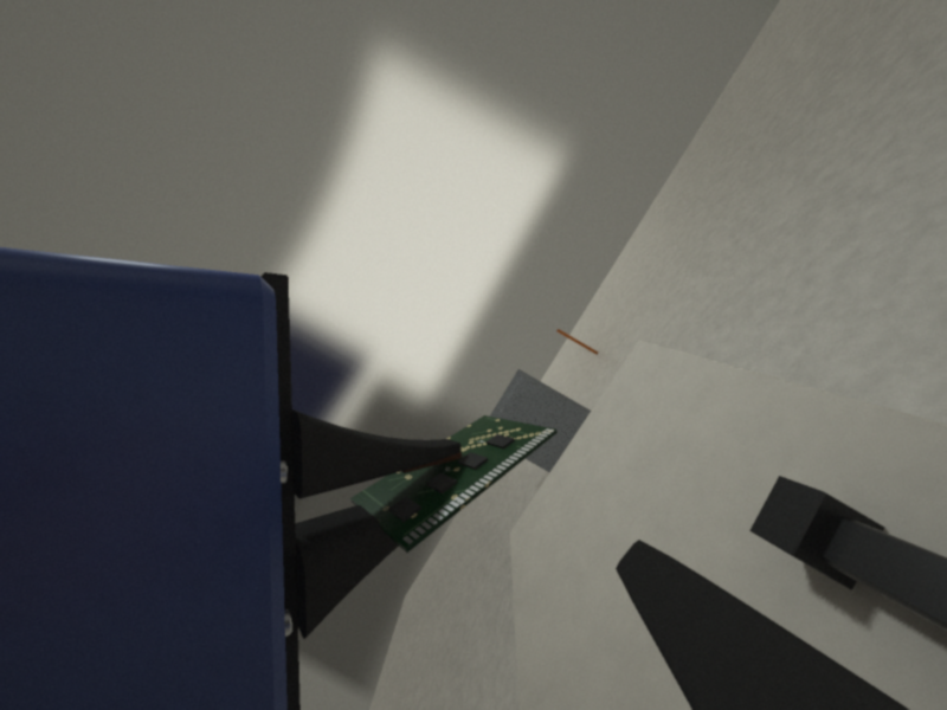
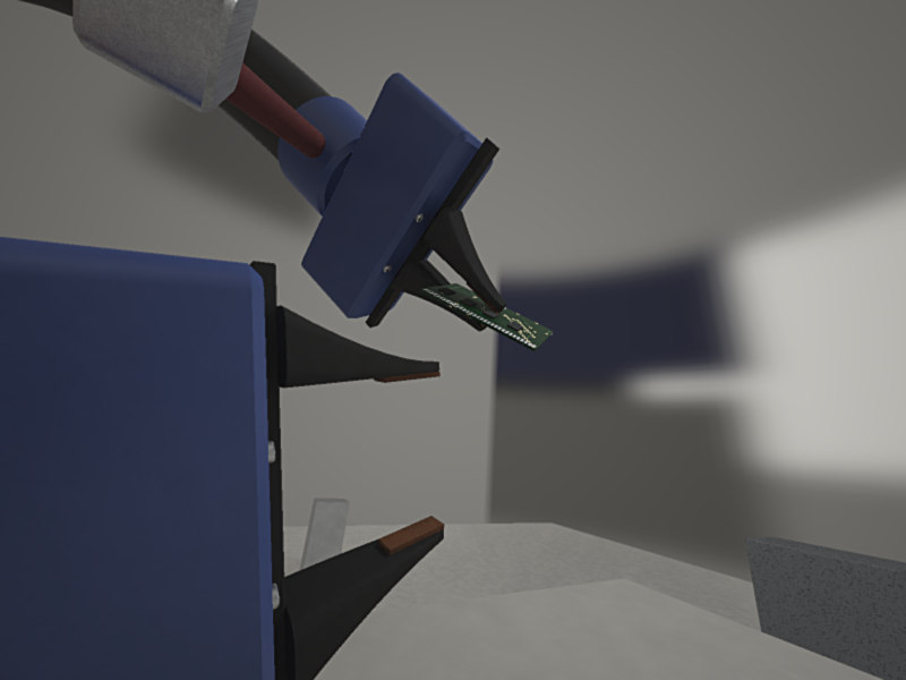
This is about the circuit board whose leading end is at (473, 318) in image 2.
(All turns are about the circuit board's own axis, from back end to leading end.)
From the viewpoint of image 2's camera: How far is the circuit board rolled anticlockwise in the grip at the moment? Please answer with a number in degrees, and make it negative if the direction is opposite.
19
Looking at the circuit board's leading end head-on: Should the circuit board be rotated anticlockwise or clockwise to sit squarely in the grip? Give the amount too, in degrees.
19° clockwise
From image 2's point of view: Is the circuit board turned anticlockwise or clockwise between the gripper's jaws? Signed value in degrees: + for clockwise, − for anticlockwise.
-19
